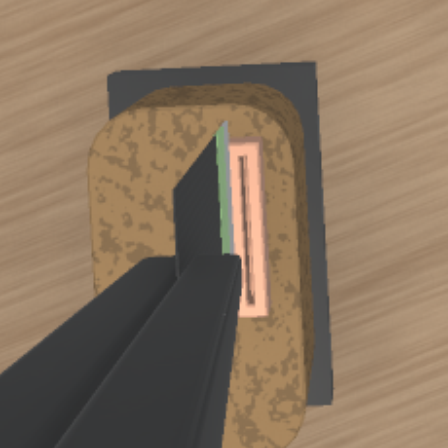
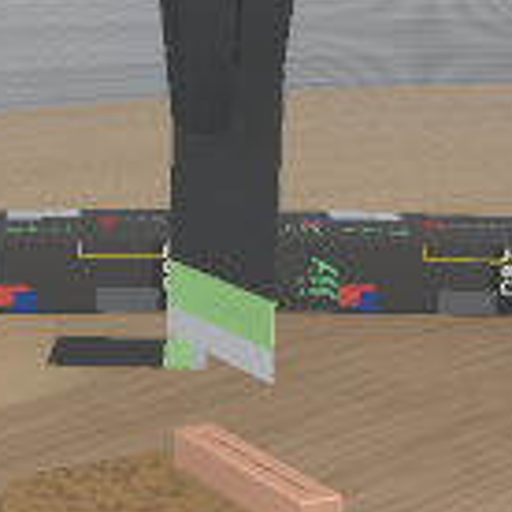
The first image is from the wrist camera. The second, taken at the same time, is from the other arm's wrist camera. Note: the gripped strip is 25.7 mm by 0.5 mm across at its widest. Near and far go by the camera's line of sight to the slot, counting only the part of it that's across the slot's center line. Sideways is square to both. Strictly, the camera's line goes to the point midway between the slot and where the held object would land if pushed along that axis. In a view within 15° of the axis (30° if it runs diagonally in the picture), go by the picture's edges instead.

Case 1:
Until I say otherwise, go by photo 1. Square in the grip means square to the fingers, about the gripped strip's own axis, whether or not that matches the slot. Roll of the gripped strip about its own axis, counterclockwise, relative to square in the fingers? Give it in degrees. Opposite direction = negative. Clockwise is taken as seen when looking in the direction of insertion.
0

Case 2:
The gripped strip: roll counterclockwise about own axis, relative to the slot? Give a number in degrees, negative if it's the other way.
0

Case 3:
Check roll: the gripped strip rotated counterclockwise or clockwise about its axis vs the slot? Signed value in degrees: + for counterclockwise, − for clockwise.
0

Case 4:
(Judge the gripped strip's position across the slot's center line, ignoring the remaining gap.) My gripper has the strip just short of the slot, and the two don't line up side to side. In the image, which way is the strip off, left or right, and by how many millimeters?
Left, 4.8 mm

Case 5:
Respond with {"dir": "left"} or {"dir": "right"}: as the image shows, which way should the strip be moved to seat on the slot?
{"dir": "right"}

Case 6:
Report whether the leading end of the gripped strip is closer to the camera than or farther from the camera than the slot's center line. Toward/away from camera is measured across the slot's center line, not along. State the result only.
closer
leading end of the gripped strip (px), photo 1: [230, 199]
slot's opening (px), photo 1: [246, 231]
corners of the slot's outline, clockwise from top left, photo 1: [239, 157], [245, 157], [253, 304], [247, 304]
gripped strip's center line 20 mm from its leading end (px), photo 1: [207, 243]
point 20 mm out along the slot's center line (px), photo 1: [227, 275]
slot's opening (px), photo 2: [254, 459]
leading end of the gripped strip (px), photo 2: [216, 355]
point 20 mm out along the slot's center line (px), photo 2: [260, 303]
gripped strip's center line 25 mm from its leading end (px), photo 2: [223, 161]
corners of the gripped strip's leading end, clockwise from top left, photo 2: [169, 333], [172, 333], [269, 380], [265, 381]
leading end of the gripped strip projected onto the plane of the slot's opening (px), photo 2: [214, 439]
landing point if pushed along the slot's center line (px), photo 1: [241, 179]

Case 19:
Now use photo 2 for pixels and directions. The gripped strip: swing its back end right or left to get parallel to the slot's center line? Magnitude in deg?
0°
